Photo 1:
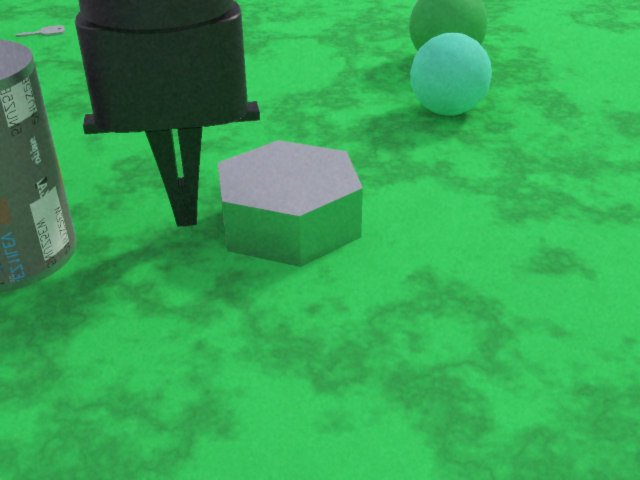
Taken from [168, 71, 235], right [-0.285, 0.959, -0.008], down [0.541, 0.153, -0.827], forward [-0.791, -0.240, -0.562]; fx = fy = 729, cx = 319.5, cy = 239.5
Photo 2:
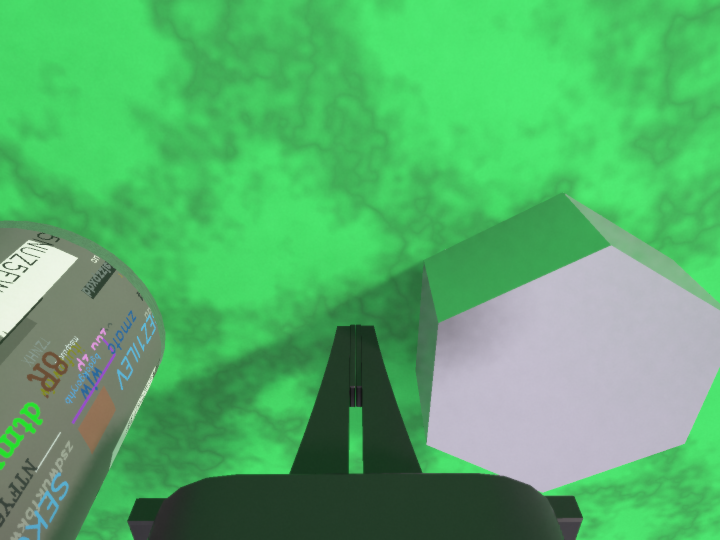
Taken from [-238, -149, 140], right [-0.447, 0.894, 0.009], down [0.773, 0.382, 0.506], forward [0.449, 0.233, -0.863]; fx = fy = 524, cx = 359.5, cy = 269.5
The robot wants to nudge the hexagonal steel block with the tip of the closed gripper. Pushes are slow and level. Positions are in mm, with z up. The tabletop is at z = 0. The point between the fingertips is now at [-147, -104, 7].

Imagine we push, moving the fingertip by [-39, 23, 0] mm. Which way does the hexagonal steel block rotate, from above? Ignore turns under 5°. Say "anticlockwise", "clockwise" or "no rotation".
clockwise

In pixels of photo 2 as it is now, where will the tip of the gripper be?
[484, 265]

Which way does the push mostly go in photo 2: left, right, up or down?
right

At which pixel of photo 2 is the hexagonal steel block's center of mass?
[552, 350]
